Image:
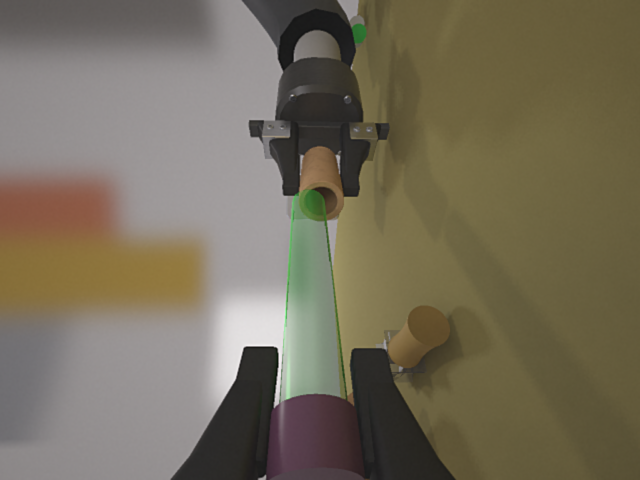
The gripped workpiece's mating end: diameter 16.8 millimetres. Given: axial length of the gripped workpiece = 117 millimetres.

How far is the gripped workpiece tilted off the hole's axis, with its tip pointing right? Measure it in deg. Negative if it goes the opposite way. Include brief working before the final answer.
Tip at (308, 203)
50 mm back along its center line: (310, 267)
If it were straight, that would be at (306, 266)
The difference has a component of 3.3 px right
At about 2.64 px/mm, that's 3.3 / 2.64 = 1.2 mm
Its back end leans asin(1.2 / 50) = 1° that way, so its tip points left
So: -1
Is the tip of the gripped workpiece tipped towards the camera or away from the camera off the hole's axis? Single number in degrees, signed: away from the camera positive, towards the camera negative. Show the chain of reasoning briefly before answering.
If it were straight, the gripped workpiece would be seen about 28° from end-on
It's seen about 29° from end-on
Its back end leans 29 - 28 = 1° away from the camera, so its tip points towards the camera
So: -1
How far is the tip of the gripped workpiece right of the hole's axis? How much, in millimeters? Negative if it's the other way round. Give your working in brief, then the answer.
Tip at (308, 203), hole at (321, 202)
Gap along the axis ≈ 5.9 mm
Pushed straight in, it lands at (308, 198)
Its miss has a component of 12.7 px left
Scale that way ≈ 1.89 px/mm
Offset = 12.7 / 1.89 = 6.7 mm
So: -6.7
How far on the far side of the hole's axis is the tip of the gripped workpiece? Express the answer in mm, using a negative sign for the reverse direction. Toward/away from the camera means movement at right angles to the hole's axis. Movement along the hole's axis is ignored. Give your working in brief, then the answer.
Tip at (308, 203), hole at (321, 202)
Gap along the axis ≈ 5.9 mm
Pushed straight in, it lands at (308, 198)
Its miss has a component of 4.5 px towards the camera
Scale that way ≈ 1.69 px/mm
Offset = 4.5 / 1.69 = 2.7 mm
So: -2.7
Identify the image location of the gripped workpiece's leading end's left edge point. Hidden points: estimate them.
(293, 203)
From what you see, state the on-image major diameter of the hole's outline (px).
32
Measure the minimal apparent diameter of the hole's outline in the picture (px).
29
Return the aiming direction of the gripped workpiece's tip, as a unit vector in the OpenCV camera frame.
[-0.03, -0.58, 0.81]
